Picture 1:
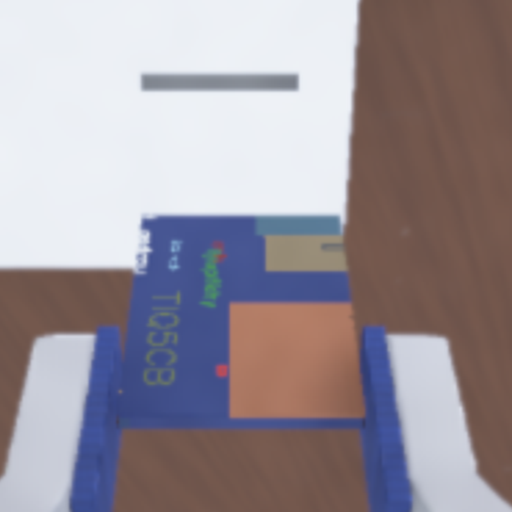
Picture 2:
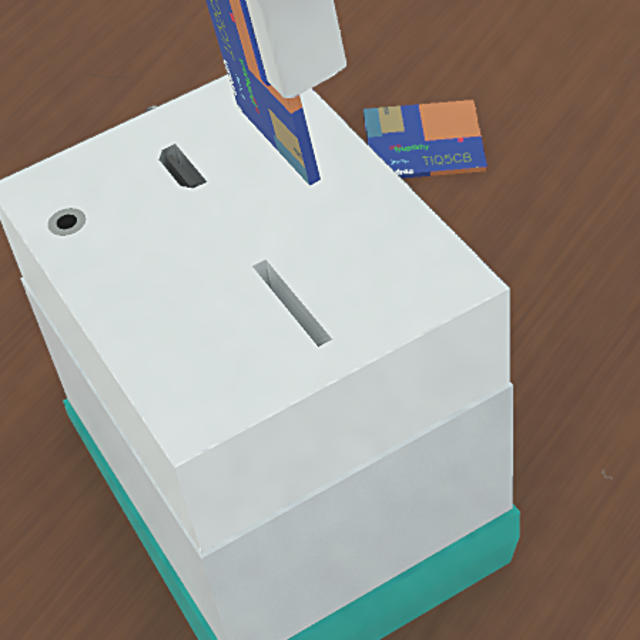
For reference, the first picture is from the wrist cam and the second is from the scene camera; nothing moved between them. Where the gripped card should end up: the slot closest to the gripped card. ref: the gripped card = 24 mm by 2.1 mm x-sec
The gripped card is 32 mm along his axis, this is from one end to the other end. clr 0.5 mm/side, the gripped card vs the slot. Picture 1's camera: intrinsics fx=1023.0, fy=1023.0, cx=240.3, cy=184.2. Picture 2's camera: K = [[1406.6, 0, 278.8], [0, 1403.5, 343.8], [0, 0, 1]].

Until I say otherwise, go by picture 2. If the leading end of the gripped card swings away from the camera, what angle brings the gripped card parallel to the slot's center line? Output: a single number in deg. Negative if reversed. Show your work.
If it were straight, the gripped card would be seen about 49° from end-on
It's seen about 47° from end-on
Its back end leans 49 - 47 = 2° towards the camera, so its leading end points away from the camera
Final answer: -2

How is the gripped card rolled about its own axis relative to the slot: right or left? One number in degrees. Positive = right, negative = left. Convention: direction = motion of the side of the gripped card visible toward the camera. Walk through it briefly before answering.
Across its leading end, its midline runs from (272, 146) to (283, 140)
Matched to the slot, that would run from (272, 146) to (283, 140)
So it's rolled about 0°
Final answer: 0

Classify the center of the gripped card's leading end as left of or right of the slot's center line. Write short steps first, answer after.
Leading end at (278, 143), slot at (291, 301)
Gap along the axis ≈ 41.5 mm
Pushed straight in, it lands at (306, 309)
Its miss has a component of 13.4 px right
Scale that way ≈ 5.35 px/mm
Offset = 13.4 / 5.35 = 2.5 mm
Final answer: right

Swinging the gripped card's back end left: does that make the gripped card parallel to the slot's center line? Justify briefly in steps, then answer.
Leading end at (278, 143)
20 mm back along its center line: (252, 50)
If it were straight, that would be at (262, 46)
The difference has a component of 10.0 px left
At about 6.53 px/mm, that's 10.0 / 6.53 = 1.5 mm
Its back end leans asin(1.5 / 20) = 4° that way, so its leading end points right
Final answer: no

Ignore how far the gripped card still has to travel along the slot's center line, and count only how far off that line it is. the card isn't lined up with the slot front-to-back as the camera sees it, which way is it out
forward, toward the camera
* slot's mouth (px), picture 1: (219, 82)
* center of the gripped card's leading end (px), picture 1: (240, 219)
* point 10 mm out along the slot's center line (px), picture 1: (218, 111)
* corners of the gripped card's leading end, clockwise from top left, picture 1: (141, 213), (339, 213), (338, 226), (142, 226)
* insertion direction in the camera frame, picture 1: [0.00, -0.52, 0.86]
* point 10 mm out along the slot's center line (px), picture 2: (284, 265)
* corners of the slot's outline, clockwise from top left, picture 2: (251, 266), (265, 259), (332, 339), (318, 347)
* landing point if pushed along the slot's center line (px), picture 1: (240, 74)

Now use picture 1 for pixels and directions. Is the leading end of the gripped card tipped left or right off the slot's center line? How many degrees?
0°
